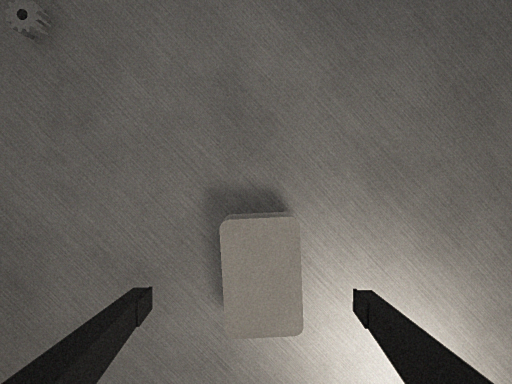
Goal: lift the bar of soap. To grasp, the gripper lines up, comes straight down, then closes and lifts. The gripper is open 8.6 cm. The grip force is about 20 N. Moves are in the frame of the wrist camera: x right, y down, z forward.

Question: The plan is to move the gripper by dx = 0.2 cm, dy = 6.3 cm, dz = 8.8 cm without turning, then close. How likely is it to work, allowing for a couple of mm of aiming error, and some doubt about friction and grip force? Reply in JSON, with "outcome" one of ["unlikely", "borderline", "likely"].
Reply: {"outcome": "unlikely"}

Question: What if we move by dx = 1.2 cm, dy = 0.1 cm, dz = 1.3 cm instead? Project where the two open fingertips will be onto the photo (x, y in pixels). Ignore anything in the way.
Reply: [187, 289] and [368, 290]

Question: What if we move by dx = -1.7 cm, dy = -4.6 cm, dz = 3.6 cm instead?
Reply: [144, 189] and [300, 191]
